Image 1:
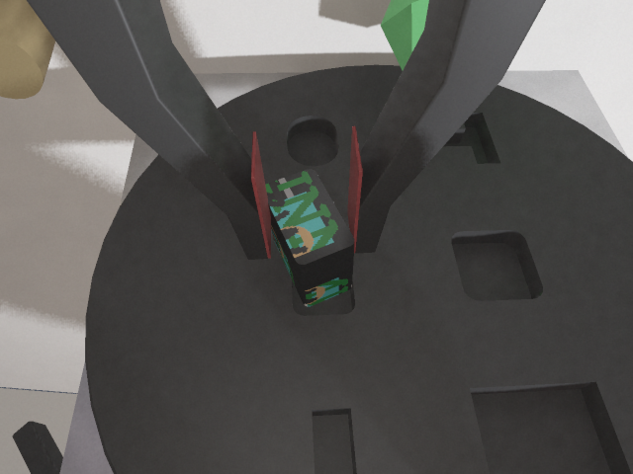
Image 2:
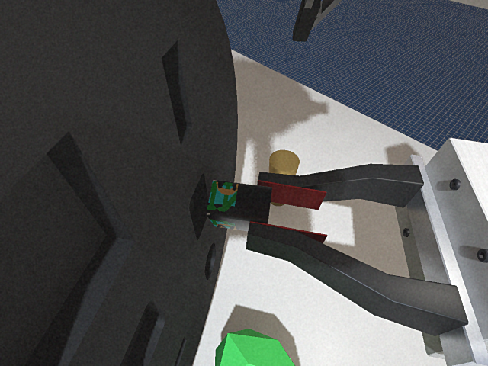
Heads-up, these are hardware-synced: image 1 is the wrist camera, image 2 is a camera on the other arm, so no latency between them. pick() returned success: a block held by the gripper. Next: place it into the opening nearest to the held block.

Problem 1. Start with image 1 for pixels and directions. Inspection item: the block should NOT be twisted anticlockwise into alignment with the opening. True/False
True
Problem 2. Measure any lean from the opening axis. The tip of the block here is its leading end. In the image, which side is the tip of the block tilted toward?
Right
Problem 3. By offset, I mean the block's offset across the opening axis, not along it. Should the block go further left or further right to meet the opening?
right
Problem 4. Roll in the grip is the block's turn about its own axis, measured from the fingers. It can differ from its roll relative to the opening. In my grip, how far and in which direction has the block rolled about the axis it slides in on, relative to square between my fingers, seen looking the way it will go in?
20° counterclockwise
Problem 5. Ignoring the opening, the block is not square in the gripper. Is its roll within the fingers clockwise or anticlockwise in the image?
Anticlockwise
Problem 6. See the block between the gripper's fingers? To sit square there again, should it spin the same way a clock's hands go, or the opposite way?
It should spin the same way as a clock's hands, by 20°.
